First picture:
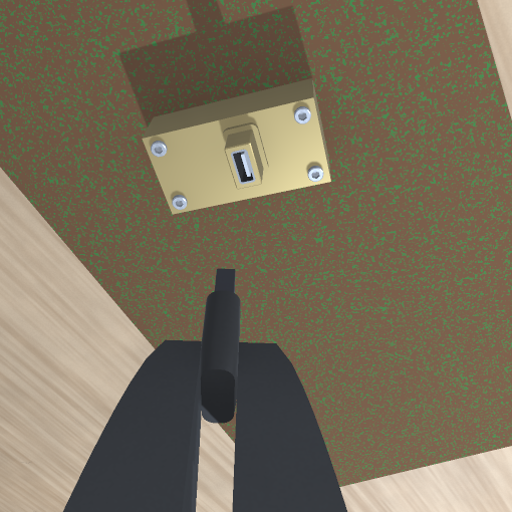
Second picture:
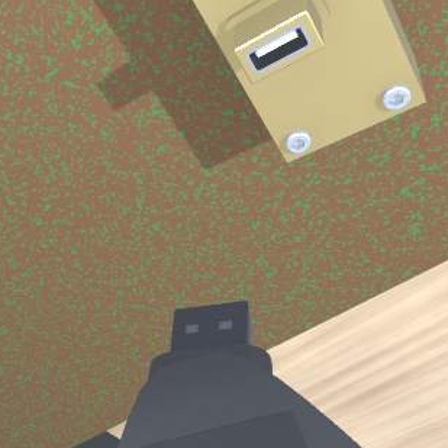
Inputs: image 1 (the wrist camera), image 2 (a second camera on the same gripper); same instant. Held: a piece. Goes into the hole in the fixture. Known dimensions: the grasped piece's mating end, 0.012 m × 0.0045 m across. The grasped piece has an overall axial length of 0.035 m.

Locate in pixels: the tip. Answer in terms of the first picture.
(225, 287)

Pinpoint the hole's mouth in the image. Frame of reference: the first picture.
(243, 167)

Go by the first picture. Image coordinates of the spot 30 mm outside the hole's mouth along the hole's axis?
(236, 206)

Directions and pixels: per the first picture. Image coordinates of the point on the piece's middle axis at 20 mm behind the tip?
(221, 345)

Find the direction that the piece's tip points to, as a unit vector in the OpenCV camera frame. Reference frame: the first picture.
[0.01, -0.60, 0.80]

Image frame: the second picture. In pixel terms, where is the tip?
(212, 313)

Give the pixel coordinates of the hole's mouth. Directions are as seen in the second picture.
(278, 49)

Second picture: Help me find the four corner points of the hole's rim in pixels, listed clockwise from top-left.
(248, 54), (299, 26), (308, 44), (257, 71)

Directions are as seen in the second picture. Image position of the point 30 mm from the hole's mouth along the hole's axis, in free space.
(279, 119)

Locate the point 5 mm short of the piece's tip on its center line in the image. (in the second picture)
(211, 334)

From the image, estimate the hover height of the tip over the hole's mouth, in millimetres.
88.9 mm

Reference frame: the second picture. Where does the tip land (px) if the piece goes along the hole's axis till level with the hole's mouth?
(227, 52)

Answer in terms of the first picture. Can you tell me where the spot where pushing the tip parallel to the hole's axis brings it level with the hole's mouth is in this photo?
(250, 140)

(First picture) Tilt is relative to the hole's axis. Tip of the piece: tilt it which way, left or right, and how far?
3.3° to the right

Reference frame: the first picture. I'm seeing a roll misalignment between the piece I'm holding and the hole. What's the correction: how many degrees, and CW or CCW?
17.0° CCW

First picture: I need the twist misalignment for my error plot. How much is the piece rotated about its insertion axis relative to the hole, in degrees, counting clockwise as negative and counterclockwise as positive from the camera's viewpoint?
-17.0°

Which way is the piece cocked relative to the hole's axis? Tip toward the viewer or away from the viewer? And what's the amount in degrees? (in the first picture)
Toward, 0.1°

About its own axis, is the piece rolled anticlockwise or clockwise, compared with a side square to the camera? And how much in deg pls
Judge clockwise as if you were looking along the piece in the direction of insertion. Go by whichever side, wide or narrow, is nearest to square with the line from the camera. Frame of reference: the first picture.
Anticlockwise, 3.0°

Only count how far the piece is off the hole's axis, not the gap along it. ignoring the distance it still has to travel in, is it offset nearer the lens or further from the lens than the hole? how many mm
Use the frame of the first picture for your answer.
nearer the lens, 11.4 mm

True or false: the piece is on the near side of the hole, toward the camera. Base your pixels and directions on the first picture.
True
